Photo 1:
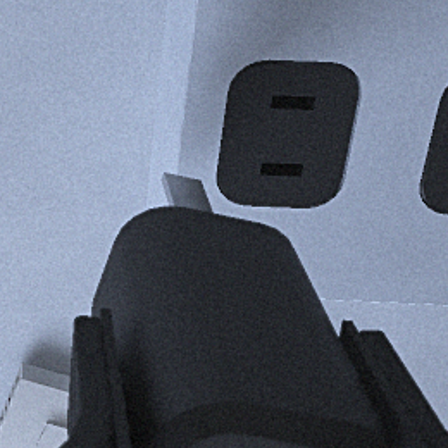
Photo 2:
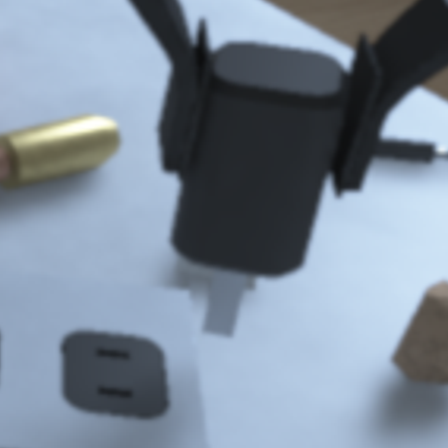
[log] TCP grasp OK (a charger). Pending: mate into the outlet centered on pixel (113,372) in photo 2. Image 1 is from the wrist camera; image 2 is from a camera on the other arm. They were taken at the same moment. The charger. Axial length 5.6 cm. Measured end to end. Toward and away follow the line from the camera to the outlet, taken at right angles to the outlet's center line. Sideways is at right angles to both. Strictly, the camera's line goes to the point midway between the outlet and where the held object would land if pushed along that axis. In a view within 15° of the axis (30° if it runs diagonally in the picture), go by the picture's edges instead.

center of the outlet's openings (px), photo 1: (287, 136)
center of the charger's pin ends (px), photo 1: (168, 210)
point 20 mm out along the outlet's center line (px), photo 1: (325, 193)
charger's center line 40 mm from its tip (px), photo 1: (223, 396)
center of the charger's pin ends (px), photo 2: (220, 318)
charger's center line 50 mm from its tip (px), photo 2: (270, 98)
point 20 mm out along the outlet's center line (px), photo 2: (131, 297)
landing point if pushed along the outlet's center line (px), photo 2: (209, 354)
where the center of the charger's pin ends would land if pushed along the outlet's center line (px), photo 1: (160, 182)
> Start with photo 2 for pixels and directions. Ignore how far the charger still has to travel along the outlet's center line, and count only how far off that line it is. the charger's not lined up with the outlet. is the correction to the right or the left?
to the left
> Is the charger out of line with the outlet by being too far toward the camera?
No
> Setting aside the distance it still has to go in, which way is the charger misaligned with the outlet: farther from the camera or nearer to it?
Farther
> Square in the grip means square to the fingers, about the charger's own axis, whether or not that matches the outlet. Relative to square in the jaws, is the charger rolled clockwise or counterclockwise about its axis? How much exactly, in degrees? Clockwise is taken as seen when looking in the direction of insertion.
clockwise, 12 degrees
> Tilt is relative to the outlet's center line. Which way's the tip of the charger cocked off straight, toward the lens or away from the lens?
Toward
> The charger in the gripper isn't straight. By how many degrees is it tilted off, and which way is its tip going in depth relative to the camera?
4°, tip toward the camera
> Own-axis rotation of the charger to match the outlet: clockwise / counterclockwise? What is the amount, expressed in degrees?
counterclockwise, 12 degrees
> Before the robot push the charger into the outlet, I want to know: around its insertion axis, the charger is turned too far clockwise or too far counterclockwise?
Too far clockwise
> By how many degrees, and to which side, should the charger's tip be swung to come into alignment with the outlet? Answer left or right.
2 degrees, left
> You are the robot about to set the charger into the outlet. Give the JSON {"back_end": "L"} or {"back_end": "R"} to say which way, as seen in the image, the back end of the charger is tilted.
{"back_end": "L"}
